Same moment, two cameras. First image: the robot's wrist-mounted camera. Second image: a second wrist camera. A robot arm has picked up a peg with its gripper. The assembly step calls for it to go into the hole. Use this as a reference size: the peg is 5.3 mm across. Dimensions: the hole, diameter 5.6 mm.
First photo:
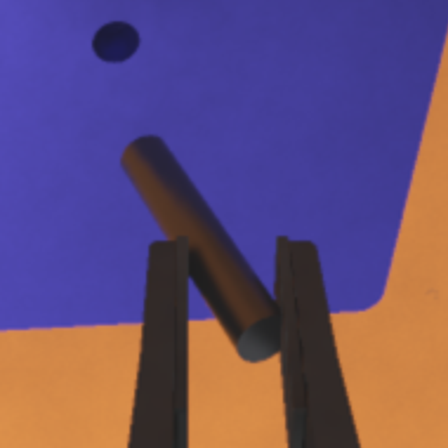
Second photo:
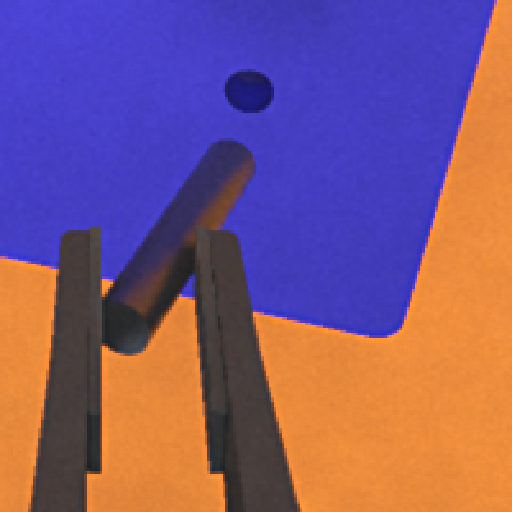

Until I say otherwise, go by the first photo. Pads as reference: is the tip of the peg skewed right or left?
Left
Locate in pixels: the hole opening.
(116, 42)
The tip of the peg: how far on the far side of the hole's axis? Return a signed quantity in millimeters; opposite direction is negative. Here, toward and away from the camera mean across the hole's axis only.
+2.6
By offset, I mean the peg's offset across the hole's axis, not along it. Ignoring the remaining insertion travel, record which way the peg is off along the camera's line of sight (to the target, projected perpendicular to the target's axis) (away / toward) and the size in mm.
Away, 2.6 mm
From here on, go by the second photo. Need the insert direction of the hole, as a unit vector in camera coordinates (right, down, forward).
[0.20, -0.46, 0.86]
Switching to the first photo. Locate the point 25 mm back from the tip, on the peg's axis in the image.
(247, 313)
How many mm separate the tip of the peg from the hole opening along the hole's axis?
19.2 mm
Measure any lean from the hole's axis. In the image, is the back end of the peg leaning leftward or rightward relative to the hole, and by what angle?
Rightward, 11°
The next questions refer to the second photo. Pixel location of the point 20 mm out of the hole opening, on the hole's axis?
(227, 190)
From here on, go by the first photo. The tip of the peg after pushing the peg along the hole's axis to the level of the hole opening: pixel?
(116, 62)
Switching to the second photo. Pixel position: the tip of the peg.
(230, 163)
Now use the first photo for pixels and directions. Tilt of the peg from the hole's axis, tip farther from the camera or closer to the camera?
Closer
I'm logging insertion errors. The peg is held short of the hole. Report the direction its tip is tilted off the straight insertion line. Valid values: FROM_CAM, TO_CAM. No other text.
TO_CAM
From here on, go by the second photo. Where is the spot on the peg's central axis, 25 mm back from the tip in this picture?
(136, 304)
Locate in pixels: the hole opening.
(249, 91)
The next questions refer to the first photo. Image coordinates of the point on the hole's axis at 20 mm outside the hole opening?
(145, 139)
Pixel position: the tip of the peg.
(144, 156)
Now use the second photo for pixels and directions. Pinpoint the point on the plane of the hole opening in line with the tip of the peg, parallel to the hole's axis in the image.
(251, 70)
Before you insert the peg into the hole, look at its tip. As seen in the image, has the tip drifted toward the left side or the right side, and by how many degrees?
The right side, 12 degrees
